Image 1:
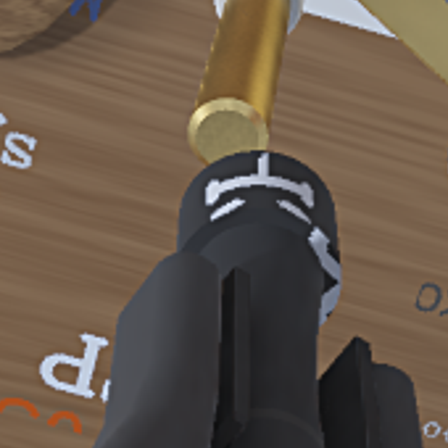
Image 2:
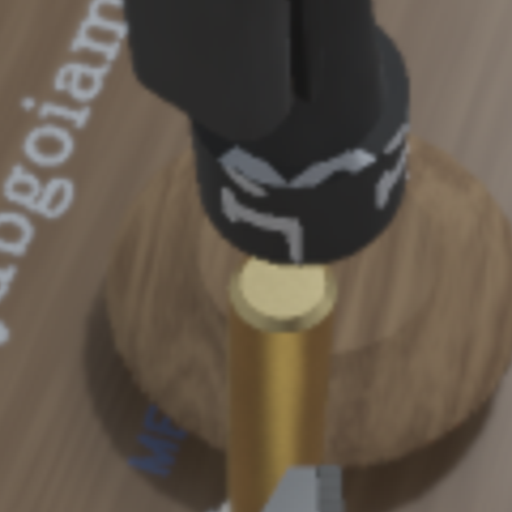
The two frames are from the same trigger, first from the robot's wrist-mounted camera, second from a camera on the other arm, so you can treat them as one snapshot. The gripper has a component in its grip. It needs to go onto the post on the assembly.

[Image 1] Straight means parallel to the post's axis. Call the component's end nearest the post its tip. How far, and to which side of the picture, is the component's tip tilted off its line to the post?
5° to the left

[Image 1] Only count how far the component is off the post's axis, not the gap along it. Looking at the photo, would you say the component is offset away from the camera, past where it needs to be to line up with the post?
No

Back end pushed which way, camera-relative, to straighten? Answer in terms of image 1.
Toward the camera.

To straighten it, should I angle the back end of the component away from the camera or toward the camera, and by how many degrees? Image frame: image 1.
Toward the camera, 2 degrees

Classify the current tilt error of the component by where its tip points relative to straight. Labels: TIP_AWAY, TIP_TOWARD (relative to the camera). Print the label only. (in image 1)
TIP_TOWARD

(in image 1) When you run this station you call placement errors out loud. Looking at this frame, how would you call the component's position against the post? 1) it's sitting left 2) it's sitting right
2
